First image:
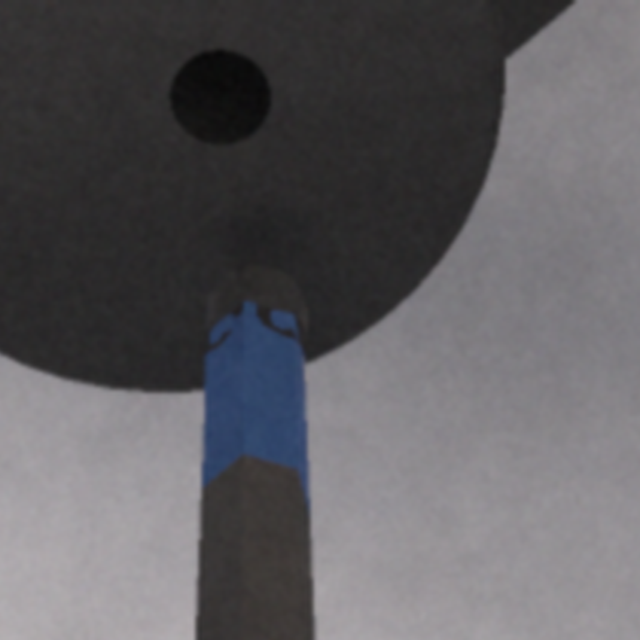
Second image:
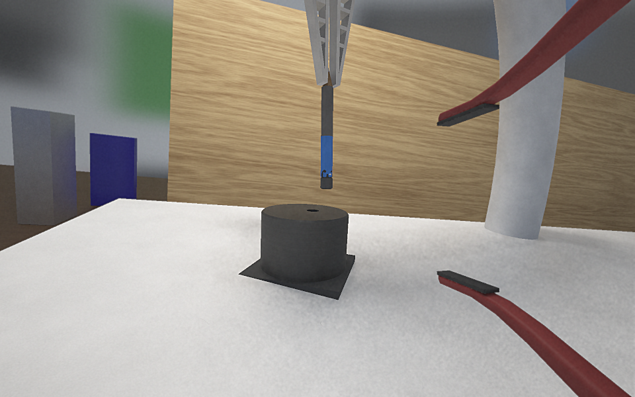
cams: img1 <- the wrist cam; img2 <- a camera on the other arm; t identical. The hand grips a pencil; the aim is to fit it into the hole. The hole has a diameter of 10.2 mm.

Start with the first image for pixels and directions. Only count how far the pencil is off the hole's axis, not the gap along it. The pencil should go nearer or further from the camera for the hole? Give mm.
Nearer, 13 mm.
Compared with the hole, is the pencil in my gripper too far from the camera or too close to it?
It's too far from the camera.
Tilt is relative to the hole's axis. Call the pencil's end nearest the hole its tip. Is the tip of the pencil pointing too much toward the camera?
No
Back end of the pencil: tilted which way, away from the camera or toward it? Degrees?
Toward the camera, 5°
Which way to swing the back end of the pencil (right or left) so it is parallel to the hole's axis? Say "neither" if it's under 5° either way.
neither
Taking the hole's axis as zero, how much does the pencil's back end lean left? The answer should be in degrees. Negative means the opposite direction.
0
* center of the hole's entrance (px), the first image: (220, 97)
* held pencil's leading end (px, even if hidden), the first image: (256, 307)
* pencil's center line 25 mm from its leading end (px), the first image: (256, 421)
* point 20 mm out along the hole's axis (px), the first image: (215, 188)
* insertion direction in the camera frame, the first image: [0.01, -0.62, 0.78]
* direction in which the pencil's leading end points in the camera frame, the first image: [0.00, -0.55, 0.84]
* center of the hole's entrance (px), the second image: (312, 210)
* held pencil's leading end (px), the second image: (326, 189)
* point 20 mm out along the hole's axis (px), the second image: (313, 186)
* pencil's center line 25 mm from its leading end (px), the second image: (326, 156)
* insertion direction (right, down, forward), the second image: [-0.05, 0.99, 0.15]
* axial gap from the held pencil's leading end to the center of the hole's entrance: 19 mm
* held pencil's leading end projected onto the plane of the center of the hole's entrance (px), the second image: (325, 213)
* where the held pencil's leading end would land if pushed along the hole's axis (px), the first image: (258, 215)
